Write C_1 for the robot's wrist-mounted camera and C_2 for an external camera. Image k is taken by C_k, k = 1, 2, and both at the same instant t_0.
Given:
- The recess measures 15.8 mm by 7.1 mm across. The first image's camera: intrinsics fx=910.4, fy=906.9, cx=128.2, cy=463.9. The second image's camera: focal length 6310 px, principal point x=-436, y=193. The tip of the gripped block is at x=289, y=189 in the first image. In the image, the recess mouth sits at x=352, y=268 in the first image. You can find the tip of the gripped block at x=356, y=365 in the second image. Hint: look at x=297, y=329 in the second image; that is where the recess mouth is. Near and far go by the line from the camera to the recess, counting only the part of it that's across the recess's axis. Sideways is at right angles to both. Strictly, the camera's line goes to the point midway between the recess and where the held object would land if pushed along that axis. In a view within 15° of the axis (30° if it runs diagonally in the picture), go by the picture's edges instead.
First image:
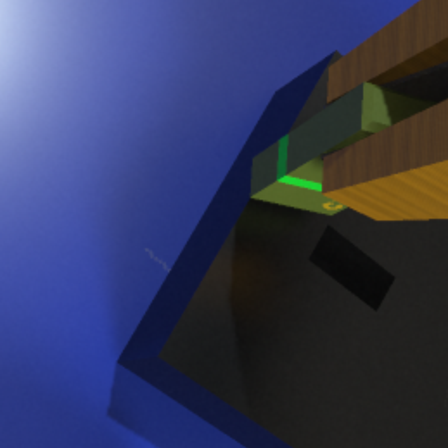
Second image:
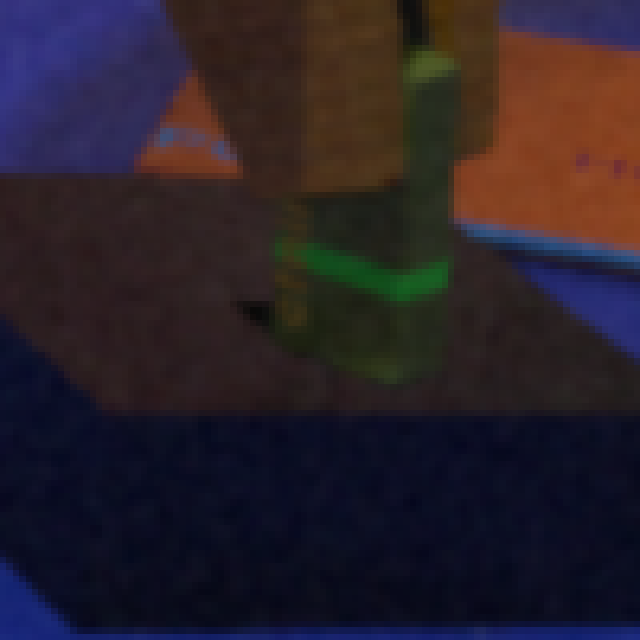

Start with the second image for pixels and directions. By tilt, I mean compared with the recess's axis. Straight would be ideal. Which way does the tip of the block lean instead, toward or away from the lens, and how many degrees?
Away from the lens, 3°

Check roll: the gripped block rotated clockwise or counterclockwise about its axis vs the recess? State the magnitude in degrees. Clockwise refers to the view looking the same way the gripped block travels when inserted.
Counterclockwise, 25°

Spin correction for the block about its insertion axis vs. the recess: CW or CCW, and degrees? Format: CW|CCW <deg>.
CW 25

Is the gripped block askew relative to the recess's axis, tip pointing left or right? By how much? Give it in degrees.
Right, 5°

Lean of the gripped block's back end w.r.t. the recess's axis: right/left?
Left

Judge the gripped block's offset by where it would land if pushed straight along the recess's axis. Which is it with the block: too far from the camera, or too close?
Too close to the camera, 17.1 mm.

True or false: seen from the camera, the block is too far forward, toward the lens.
True
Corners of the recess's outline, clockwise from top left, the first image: x=328, y=224, x=395, y=277, x=376, y=311, x=308, y=259
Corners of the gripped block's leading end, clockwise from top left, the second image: x=286, y=351, x=317, y=340, x=427, y=379, x=396, y=390
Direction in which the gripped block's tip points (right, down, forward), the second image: [-0.01, 0.94, 0.34]
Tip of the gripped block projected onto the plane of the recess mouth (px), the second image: x=351, y=396
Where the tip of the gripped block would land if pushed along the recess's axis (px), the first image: x=280, y=193
